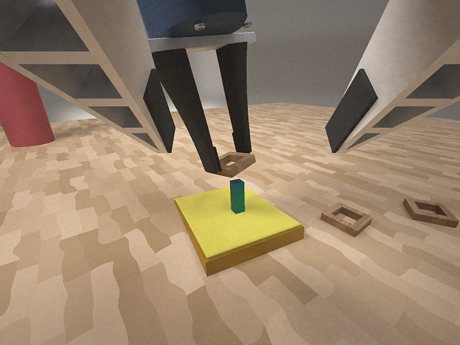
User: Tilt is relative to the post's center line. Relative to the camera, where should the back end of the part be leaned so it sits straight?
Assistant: Away from the camera

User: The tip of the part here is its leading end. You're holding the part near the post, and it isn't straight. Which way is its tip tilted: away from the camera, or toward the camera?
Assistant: away

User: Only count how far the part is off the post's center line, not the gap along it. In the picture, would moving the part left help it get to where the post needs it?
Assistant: No

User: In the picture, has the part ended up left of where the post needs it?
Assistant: Yes

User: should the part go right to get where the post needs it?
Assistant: yes

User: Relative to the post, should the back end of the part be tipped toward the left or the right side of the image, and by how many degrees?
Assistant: Toward the right side, 10.4 degrees

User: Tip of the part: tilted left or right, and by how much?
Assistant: Right by 10.4°

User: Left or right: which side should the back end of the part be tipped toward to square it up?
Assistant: Right

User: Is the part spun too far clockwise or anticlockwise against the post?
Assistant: anticlockwise

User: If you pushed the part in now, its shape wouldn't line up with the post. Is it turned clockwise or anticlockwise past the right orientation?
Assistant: It's turned anticlockwise past it.
